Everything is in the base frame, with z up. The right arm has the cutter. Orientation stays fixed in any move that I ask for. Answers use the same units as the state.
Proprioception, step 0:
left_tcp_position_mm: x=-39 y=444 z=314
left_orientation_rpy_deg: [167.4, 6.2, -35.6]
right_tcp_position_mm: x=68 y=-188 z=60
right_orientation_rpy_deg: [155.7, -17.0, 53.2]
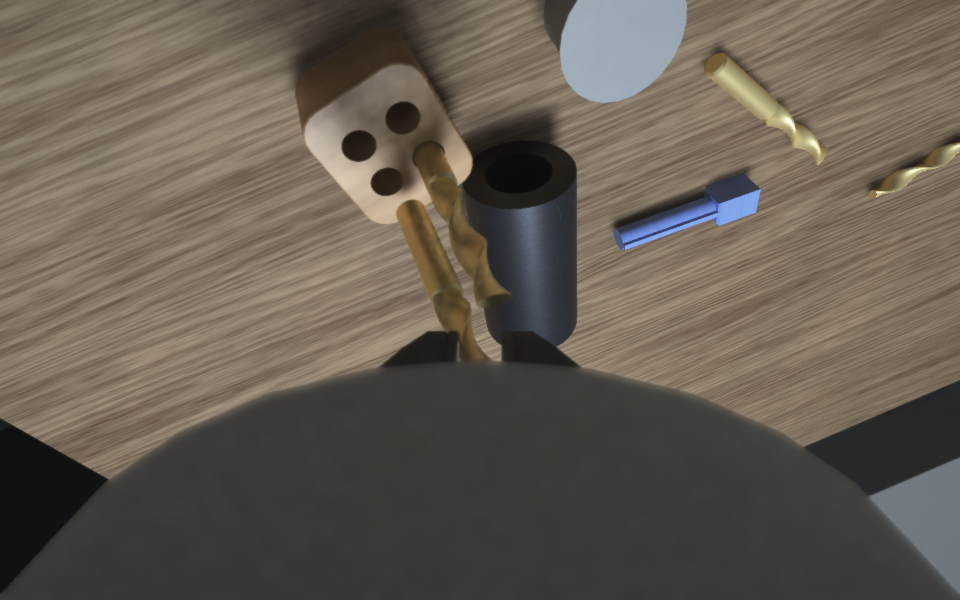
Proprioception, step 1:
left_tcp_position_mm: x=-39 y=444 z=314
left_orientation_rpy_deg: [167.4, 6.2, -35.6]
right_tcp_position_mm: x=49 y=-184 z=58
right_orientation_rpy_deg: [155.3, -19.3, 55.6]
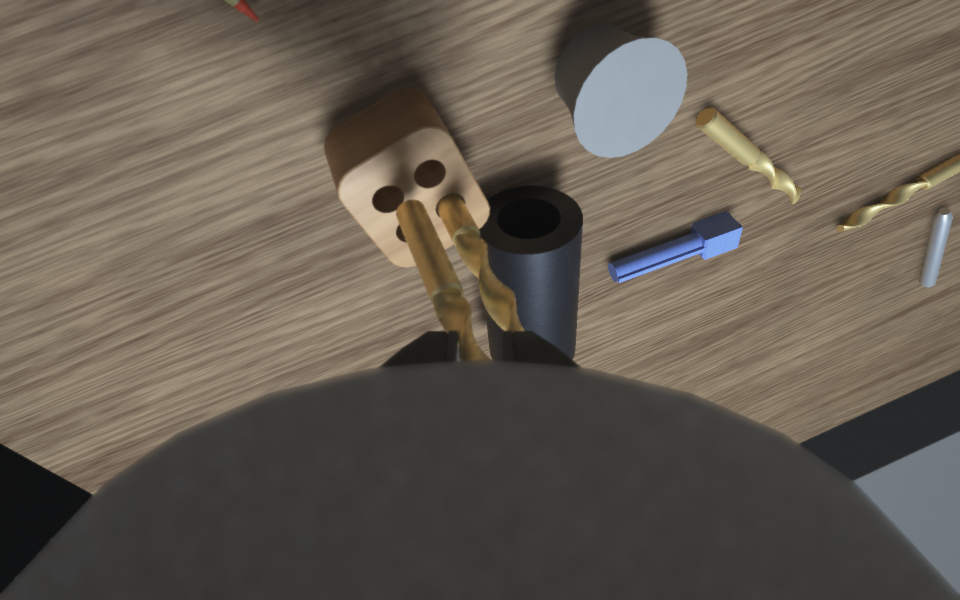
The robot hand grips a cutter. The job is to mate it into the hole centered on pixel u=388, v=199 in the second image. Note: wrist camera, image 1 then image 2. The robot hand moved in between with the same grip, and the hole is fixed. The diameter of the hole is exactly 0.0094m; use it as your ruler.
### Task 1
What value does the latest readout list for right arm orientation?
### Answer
[155.3, -19.3, 55.6]
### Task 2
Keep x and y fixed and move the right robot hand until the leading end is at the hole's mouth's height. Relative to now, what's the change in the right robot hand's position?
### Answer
x=0 y=0 z=-8
